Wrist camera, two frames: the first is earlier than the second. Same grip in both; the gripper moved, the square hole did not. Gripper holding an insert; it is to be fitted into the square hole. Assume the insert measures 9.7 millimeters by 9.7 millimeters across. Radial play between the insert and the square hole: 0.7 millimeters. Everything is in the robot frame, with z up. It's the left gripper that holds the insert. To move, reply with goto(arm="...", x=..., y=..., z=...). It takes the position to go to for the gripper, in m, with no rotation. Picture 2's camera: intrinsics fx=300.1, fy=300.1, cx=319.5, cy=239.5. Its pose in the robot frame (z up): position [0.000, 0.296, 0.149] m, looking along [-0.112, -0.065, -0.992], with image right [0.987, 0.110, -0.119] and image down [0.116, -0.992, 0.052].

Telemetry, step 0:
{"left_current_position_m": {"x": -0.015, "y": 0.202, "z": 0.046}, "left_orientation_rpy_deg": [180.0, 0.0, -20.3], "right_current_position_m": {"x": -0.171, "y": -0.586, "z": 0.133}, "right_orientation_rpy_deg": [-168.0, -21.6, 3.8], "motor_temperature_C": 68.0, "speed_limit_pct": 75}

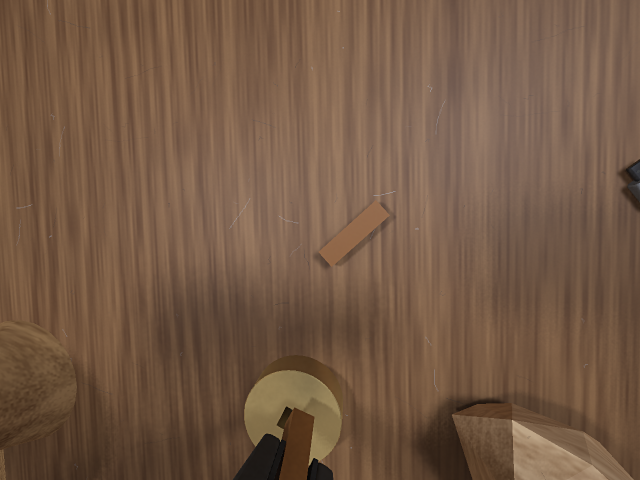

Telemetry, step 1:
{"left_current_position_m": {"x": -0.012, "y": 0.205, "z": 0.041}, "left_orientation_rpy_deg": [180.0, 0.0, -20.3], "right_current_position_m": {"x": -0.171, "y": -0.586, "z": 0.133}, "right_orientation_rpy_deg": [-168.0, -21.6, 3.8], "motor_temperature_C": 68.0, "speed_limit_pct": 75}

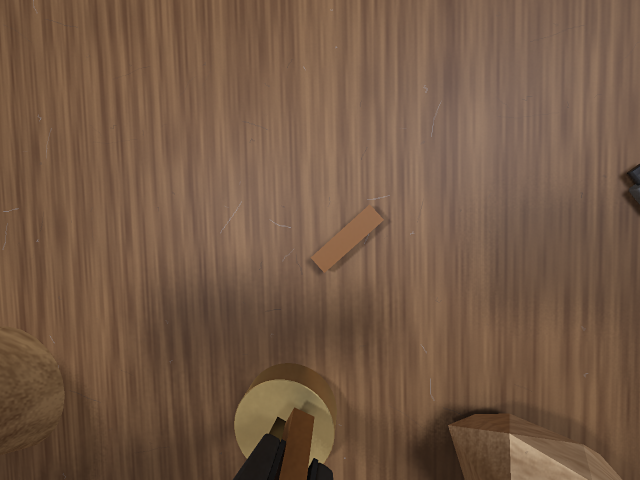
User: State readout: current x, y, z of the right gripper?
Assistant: {"x": -0.171, "y": -0.586, "z": 0.133}

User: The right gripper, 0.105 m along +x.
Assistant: goto(arm="right", x=-0.066, y=-0.586, z=0.133)
